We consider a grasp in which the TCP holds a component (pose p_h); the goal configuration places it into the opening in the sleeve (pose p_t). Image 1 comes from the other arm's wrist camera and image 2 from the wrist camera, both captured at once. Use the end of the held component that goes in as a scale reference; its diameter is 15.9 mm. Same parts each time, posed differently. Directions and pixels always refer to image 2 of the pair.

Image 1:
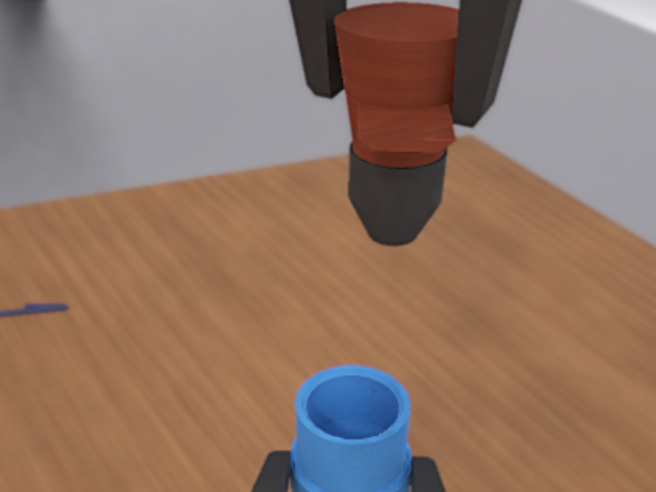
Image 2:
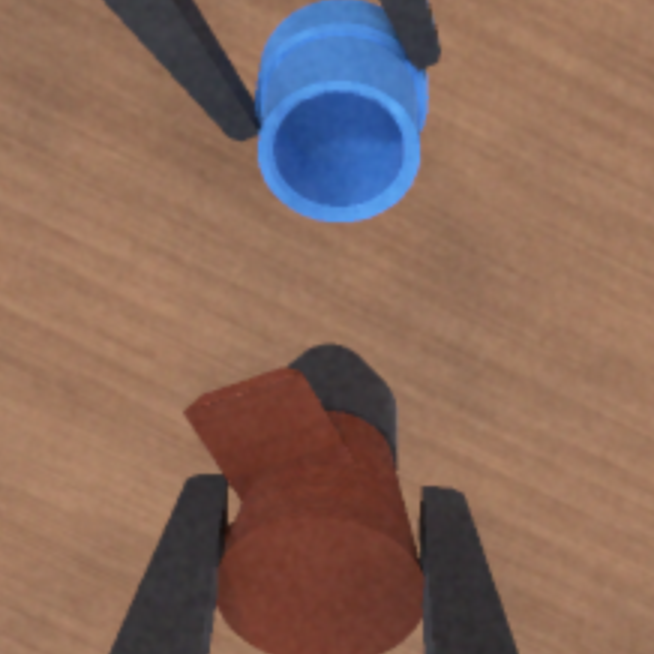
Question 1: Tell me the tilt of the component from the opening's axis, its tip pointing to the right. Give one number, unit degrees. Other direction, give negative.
0

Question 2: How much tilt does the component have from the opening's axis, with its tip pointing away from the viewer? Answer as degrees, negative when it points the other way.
0

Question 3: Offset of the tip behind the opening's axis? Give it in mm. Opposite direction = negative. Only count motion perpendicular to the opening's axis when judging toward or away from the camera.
13.6
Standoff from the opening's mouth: 29.4 mm

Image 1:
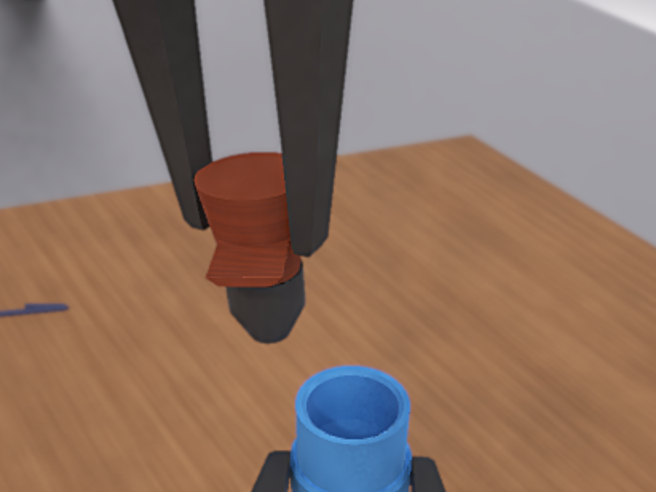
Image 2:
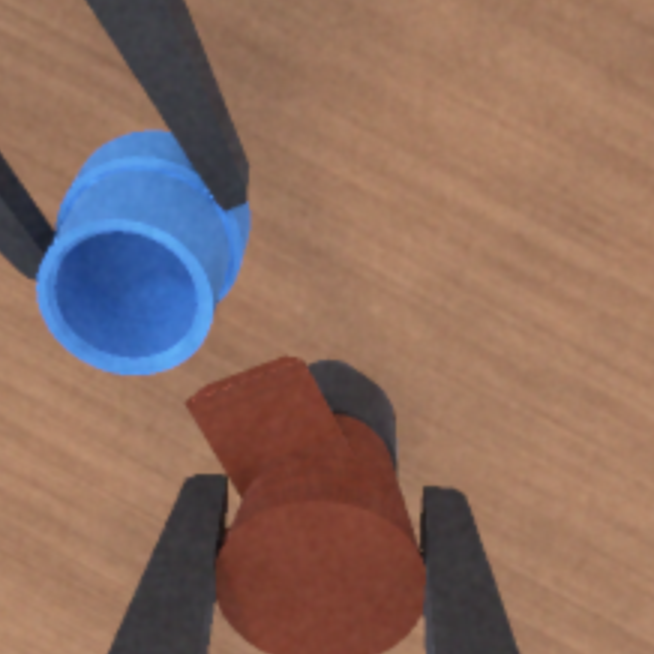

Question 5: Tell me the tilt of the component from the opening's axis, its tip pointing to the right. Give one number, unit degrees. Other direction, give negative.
-3

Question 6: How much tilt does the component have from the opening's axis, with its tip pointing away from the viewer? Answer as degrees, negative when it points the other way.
1

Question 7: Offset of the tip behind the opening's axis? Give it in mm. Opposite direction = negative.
4.3
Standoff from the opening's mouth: 0.4 mm

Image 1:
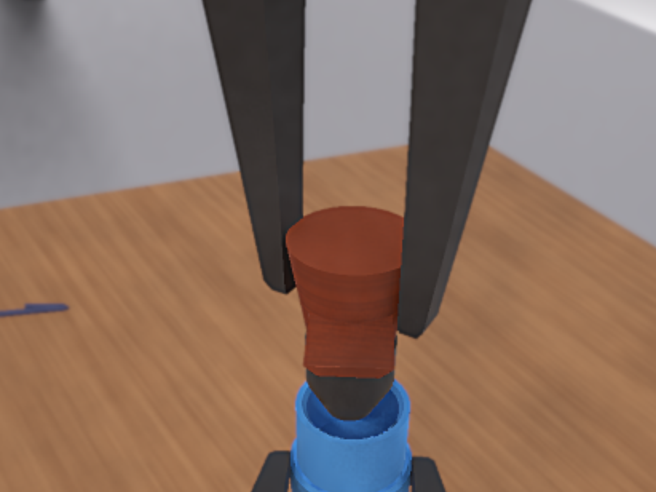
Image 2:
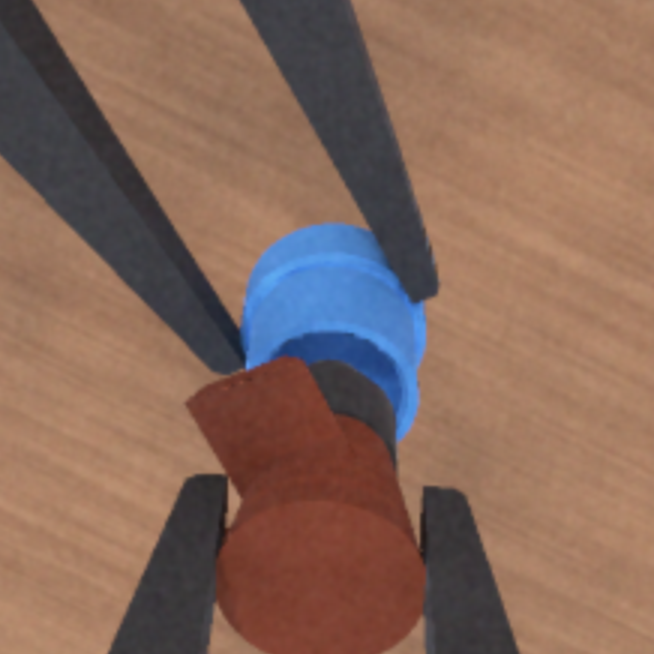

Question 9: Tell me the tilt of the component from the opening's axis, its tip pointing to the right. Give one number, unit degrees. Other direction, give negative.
0

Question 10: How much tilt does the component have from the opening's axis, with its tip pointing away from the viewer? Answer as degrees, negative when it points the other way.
0

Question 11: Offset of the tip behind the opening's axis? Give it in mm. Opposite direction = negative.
-1.7
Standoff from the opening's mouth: 0.9 mm
